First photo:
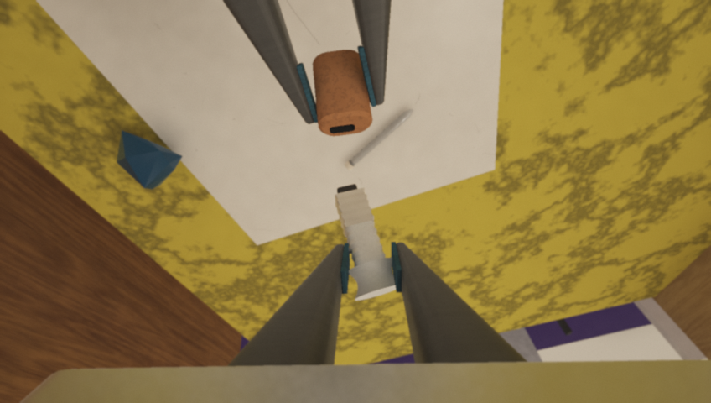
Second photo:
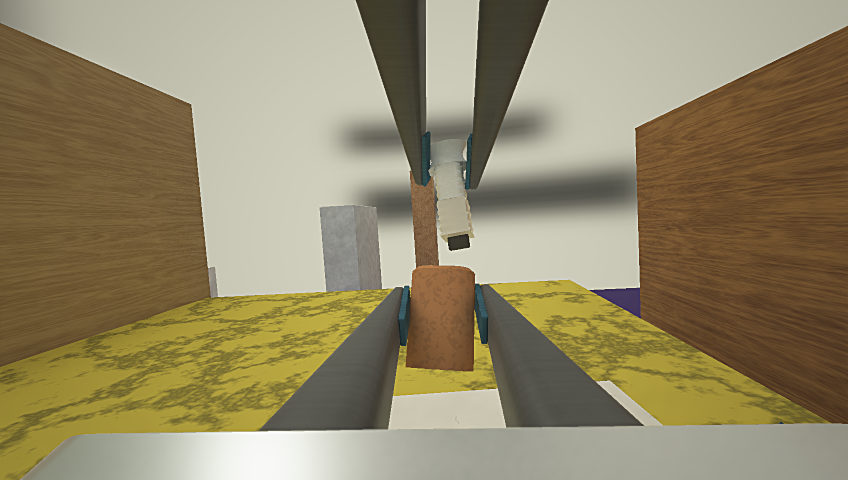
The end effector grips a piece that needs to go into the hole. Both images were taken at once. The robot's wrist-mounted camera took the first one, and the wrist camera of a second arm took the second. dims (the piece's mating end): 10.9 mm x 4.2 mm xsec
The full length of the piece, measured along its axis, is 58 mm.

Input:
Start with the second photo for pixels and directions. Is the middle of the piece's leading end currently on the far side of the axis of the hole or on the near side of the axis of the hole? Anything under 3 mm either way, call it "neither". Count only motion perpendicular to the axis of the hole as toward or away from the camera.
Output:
far side
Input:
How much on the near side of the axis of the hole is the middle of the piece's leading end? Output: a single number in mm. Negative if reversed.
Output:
-26.7
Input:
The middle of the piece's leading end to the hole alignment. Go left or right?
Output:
left
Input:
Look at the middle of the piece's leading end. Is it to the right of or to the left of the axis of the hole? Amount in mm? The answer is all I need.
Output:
4.7 mm right
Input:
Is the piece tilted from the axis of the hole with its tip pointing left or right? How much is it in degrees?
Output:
10 degrees right
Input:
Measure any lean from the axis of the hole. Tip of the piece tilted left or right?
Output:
Right
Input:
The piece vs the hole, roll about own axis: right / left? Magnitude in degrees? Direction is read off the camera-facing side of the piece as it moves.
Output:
7 degrees left
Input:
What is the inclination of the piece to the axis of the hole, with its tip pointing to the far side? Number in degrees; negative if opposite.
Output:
3
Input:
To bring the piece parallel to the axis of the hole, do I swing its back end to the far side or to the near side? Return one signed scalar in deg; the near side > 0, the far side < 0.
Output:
-3
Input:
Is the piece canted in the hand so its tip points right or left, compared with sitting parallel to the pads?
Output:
right
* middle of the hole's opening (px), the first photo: (342, 129)
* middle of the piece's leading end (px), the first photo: (346, 187)
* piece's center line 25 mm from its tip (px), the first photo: (359, 228)
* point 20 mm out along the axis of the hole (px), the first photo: (347, 165)
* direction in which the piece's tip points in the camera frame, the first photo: [-0.28, -0.86, 0.43]
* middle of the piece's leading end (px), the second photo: (459, 248)
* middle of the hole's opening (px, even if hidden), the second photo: (448, 270)
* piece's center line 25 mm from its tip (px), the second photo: (453, 202)
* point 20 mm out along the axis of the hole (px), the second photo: (450, 226)
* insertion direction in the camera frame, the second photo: [-0.06, 0.95, -0.32]
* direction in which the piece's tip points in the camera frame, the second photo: [0.11, 0.95, -0.28]
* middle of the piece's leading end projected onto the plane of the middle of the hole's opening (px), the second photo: (458, 284)
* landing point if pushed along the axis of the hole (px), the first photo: (342, 157)
